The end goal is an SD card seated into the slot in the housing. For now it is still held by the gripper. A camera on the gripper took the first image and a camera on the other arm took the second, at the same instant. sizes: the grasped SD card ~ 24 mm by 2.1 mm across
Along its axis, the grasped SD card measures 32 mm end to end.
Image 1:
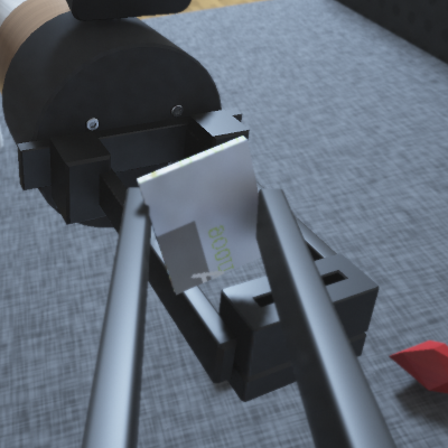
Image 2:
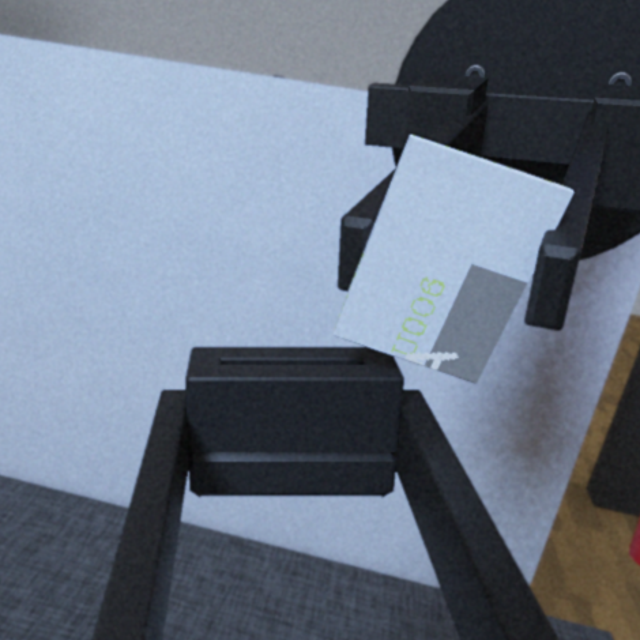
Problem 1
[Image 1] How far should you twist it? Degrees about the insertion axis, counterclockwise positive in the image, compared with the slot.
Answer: +7
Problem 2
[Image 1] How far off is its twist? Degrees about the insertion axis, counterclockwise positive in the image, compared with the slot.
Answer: -7
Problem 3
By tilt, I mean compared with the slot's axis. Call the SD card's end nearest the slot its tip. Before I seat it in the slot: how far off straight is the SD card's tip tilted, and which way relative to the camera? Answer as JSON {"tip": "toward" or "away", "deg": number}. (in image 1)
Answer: {"tip": "away", "deg": 9}
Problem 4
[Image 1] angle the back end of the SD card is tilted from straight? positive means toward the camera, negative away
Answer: +9°
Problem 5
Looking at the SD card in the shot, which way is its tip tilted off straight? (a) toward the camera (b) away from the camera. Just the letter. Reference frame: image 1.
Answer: b
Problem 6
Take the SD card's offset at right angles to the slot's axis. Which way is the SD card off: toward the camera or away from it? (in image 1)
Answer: Toward the camera, 4.9 mm.
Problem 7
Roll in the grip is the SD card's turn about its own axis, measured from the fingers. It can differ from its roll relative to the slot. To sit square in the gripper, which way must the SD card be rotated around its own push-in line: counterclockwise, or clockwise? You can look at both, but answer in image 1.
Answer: It must be rotated clockwise, by 20 degrees.
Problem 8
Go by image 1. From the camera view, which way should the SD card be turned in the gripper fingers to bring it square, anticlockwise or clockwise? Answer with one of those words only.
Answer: clockwise
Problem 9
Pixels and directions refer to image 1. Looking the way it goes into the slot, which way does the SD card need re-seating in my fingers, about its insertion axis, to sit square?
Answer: Clockwise
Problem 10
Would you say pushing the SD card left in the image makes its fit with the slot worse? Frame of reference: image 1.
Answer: Yes
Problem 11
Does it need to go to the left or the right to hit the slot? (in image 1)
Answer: right
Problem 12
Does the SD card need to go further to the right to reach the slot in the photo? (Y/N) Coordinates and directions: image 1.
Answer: Y
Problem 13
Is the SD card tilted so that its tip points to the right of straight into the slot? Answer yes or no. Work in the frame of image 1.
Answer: yes
